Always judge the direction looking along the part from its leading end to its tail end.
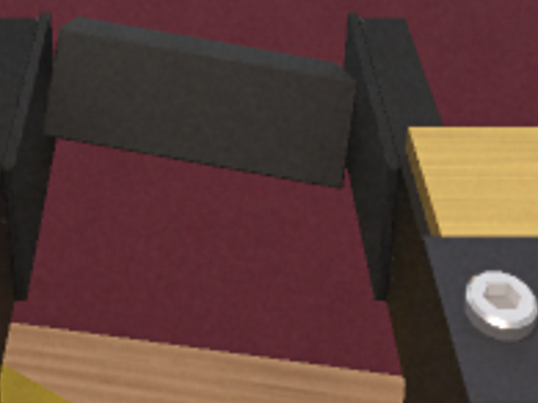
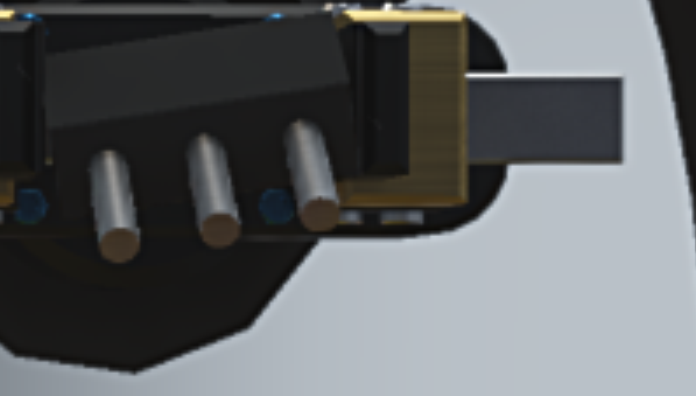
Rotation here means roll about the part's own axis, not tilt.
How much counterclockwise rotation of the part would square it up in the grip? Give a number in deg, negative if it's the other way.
-10
